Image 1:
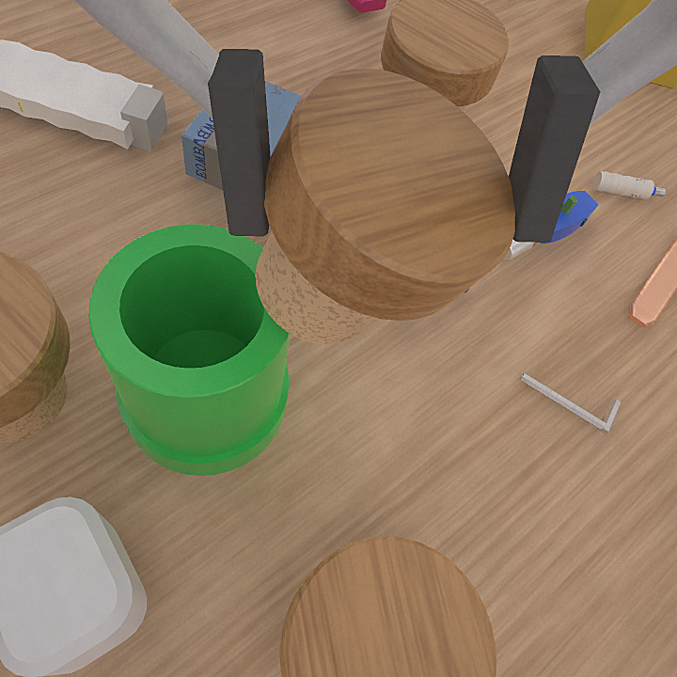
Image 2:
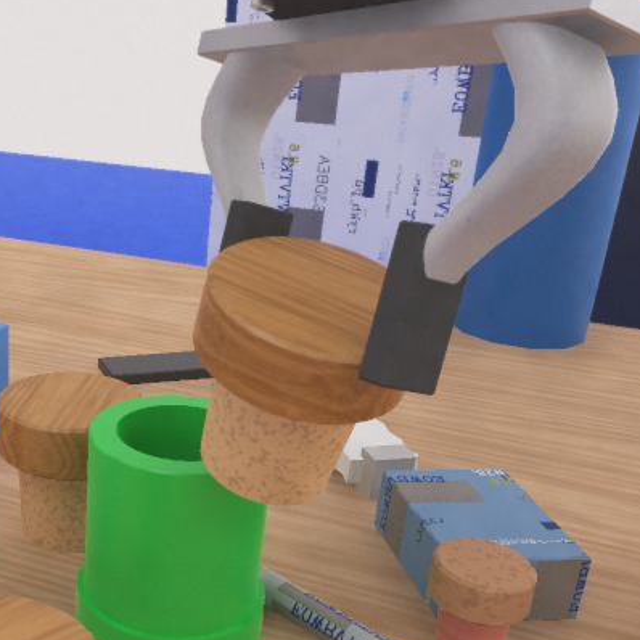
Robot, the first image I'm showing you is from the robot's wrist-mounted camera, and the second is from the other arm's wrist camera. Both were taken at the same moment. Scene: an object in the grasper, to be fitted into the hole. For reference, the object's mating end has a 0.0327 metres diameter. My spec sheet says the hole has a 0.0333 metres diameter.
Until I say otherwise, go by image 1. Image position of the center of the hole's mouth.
[193, 303]
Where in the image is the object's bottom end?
[316, 286]
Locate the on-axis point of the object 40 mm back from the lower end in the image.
[398, 185]
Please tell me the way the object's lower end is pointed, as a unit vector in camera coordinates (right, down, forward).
[-0.41, 0.40, 0.82]
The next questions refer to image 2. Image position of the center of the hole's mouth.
[181, 431]
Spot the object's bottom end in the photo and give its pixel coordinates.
[264, 459]
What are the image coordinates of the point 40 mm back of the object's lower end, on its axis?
[311, 315]
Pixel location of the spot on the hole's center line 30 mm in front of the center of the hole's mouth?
[189, 318]
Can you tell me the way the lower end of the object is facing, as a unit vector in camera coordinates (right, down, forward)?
[-0.15, 0.78, 0.61]
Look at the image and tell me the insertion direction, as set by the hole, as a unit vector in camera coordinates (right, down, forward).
[-0.04, 0.92, 0.39]
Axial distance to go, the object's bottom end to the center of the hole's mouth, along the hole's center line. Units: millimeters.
4.4 mm
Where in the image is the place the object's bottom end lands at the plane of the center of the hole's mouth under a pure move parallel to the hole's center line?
[262, 476]
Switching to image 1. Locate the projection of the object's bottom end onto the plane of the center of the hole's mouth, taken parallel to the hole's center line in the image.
[314, 296]
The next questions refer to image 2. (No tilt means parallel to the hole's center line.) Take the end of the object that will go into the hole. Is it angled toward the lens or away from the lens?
Away from the lens
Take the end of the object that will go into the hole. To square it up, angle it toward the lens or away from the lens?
Toward the lens
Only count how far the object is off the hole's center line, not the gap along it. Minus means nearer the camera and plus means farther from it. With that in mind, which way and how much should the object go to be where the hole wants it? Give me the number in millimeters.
+20.3 mm
